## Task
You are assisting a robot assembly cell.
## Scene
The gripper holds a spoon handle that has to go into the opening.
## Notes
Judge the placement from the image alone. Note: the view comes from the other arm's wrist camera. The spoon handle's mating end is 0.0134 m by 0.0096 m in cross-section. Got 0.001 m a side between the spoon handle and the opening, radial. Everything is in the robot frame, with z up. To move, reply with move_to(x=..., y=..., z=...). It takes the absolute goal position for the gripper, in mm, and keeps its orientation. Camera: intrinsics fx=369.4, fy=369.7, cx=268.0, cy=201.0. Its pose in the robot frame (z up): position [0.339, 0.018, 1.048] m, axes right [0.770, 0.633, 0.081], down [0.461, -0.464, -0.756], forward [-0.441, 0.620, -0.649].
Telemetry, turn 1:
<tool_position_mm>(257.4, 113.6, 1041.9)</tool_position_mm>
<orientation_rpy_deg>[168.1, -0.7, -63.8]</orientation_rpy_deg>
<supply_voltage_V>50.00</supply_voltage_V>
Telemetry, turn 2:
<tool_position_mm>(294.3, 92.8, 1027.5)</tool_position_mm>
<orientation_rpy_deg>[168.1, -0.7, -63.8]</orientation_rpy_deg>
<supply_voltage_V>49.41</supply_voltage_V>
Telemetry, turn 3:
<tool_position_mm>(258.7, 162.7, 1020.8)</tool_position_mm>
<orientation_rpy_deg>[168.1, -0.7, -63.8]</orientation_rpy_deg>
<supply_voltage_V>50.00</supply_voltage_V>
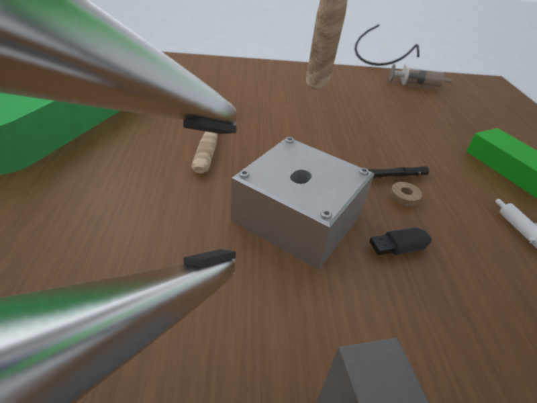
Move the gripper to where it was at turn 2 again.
move_to(x=294.3, y=92.8, z=1027.5)
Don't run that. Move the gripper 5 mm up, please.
move_to(x=258.7, y=162.7, z=1025.8)
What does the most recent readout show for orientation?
[168.1, -0.7, -63.8]
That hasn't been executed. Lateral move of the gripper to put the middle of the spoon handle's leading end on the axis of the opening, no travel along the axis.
move_to(x=258.7, y=162.7, z=1020.8)
